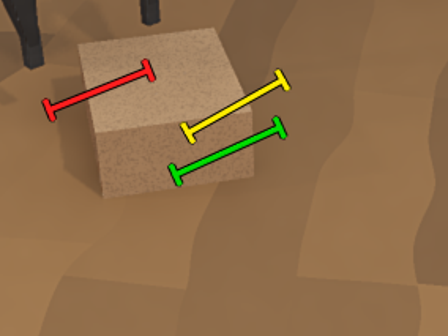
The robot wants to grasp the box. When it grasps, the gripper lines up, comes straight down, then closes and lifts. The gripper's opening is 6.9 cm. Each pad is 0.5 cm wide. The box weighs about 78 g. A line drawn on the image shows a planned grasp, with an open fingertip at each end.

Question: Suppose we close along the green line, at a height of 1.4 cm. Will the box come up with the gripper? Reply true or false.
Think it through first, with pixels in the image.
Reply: Open fingertips: (175, 174) and (279, 127)
Way in: clear.
The fingers overlap it by 2.5 cm from their tips.
They meet a corner or a slope.
That's too steep for friction to hold.
Answer: false
